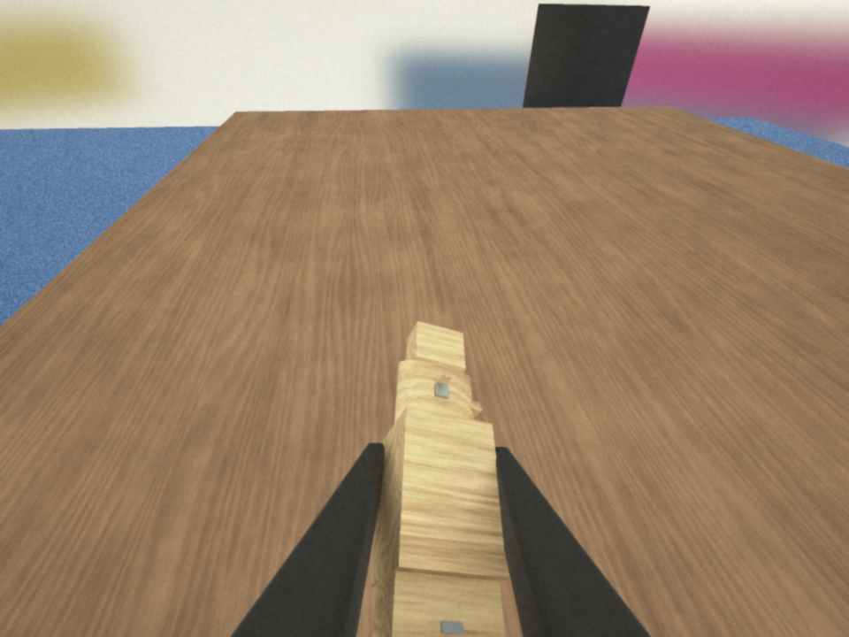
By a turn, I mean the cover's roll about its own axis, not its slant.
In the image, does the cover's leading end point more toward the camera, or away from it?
Away

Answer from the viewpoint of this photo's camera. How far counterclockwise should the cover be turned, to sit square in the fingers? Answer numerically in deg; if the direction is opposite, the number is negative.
20
